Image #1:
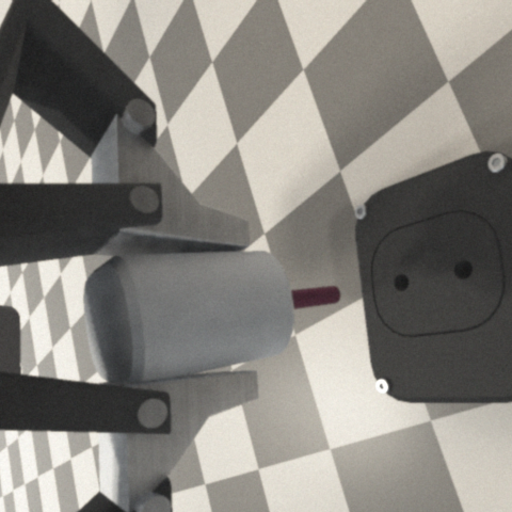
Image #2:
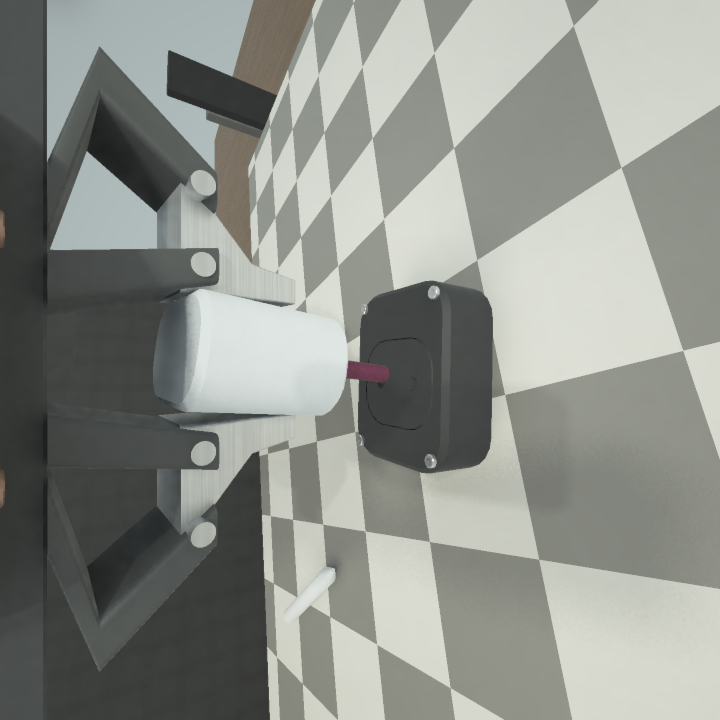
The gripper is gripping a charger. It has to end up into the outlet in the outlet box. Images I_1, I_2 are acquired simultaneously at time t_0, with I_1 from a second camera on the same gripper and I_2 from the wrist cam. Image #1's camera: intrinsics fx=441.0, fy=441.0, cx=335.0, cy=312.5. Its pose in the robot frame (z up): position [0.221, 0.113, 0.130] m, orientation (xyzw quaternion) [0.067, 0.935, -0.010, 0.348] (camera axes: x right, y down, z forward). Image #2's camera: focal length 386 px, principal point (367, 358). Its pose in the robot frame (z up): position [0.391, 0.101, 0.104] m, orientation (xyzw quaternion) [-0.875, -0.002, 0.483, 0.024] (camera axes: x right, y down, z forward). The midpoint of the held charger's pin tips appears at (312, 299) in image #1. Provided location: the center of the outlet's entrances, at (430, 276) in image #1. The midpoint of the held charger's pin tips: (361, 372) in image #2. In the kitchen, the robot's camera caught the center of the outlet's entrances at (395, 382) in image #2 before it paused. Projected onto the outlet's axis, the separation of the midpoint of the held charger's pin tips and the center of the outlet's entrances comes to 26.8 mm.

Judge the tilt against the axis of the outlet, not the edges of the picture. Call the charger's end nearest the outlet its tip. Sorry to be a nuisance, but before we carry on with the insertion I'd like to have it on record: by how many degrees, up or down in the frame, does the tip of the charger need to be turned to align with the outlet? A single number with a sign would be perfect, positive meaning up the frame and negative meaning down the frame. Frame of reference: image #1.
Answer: -6°

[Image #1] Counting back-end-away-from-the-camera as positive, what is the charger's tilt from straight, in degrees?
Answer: 8 degrees

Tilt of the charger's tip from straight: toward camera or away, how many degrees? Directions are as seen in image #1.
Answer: Toward, 8°

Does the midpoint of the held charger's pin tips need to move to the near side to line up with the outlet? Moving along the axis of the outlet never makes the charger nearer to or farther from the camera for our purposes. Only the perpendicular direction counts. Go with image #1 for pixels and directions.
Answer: yes

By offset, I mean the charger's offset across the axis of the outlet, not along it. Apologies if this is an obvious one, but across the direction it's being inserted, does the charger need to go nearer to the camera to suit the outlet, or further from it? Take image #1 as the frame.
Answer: nearer

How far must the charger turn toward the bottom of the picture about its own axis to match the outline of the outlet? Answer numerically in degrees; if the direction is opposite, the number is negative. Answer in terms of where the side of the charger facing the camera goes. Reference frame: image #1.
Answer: -1

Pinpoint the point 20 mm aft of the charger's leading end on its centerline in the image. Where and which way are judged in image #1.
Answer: (243, 308)

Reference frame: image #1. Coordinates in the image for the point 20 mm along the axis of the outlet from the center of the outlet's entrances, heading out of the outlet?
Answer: (389, 273)

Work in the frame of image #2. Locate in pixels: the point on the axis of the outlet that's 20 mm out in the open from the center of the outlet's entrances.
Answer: (347, 382)

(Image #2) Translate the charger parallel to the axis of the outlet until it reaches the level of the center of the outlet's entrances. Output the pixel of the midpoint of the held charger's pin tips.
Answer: (433, 374)

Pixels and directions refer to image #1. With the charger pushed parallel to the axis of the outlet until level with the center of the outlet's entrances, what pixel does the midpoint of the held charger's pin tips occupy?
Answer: (373, 298)
